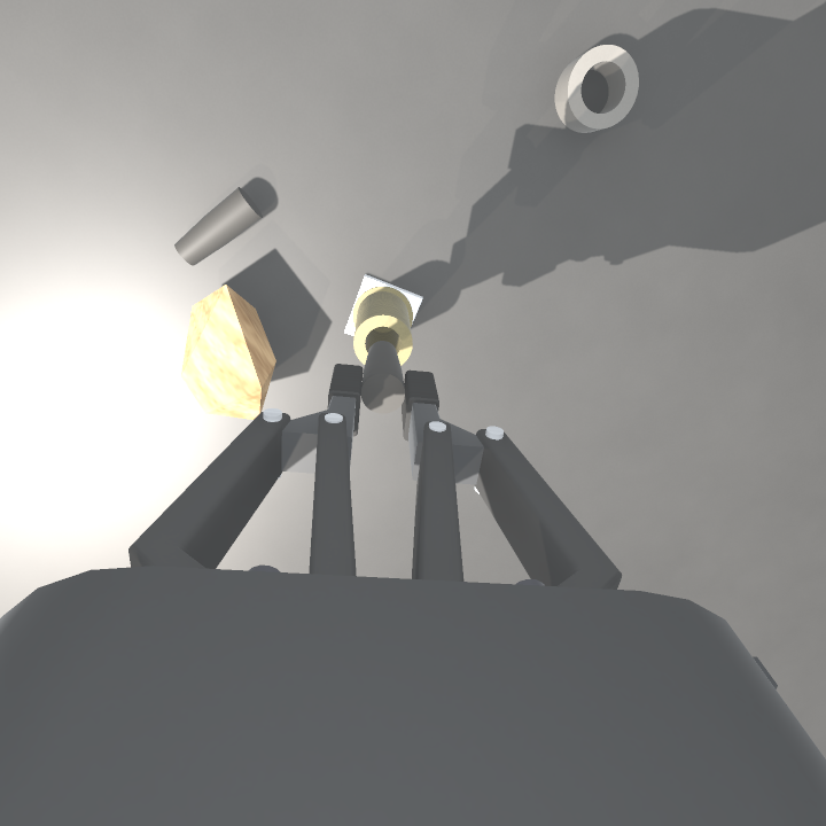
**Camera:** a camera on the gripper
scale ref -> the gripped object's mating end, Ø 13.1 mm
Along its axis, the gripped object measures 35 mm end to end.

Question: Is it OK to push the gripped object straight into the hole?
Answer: Yes. It's lined up and straight, so guide it straight in.

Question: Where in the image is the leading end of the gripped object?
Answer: (382, 354)

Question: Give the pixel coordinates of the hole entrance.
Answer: (383, 343)

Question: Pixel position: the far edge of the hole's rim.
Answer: (383, 360)

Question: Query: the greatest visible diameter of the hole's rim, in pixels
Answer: 36 px

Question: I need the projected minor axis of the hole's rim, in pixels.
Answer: 34 px

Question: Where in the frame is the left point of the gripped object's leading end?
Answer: (368, 354)

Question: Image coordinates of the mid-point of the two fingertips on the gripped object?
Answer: (382, 387)

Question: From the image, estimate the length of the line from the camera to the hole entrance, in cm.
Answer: 20.9 cm

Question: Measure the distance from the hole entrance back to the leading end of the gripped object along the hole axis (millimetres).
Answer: 10.3 mm

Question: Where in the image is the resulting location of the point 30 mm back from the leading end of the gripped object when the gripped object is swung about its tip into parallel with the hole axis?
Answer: (382, 387)

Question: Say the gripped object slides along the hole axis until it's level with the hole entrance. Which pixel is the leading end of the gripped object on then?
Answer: (382, 344)
